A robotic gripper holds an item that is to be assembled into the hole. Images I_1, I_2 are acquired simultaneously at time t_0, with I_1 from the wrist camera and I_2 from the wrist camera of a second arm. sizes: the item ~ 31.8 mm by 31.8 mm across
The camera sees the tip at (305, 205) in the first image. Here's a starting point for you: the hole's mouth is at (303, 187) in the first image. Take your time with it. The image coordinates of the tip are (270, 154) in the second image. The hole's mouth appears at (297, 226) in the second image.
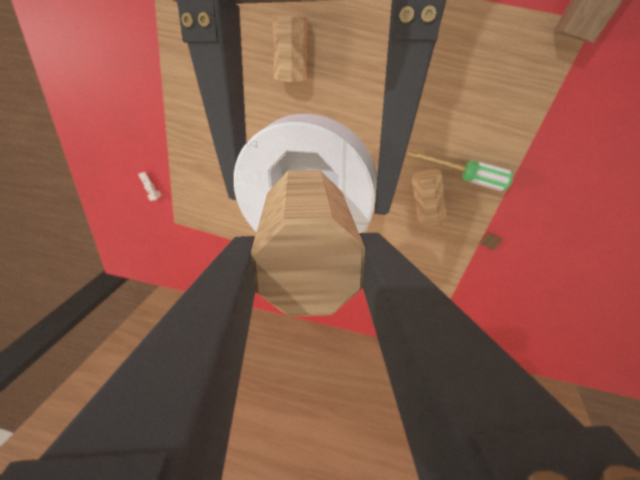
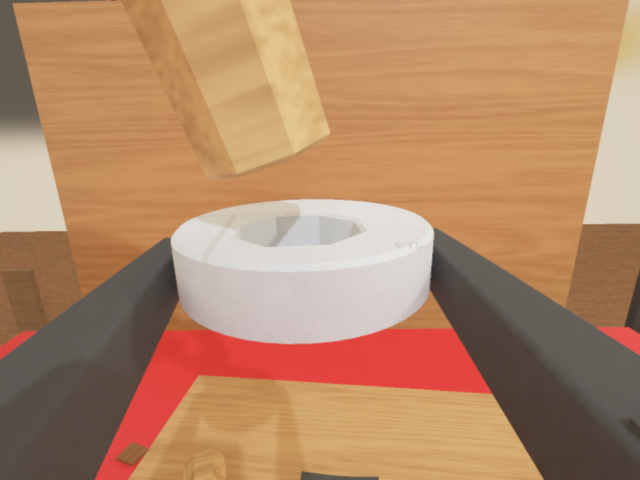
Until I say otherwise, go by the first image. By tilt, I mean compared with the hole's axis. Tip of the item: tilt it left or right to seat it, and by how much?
Right by 17°
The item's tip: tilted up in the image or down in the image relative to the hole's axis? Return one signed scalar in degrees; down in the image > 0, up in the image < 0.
8
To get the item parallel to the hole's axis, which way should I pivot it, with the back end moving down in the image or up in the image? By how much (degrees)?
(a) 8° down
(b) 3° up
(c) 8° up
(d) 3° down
a
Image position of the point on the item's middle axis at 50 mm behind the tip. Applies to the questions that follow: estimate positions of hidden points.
(308, 258)
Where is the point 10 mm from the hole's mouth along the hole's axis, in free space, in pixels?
(297, 195)
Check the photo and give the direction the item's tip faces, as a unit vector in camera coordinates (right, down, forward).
[-0.06, -0.41, 0.91]
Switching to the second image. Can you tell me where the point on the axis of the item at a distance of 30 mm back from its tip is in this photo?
(220, 25)
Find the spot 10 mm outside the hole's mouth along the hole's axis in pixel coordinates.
(296, 190)
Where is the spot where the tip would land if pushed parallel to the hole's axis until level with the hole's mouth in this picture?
(274, 227)
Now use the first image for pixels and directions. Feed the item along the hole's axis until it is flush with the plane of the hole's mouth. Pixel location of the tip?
(316, 187)
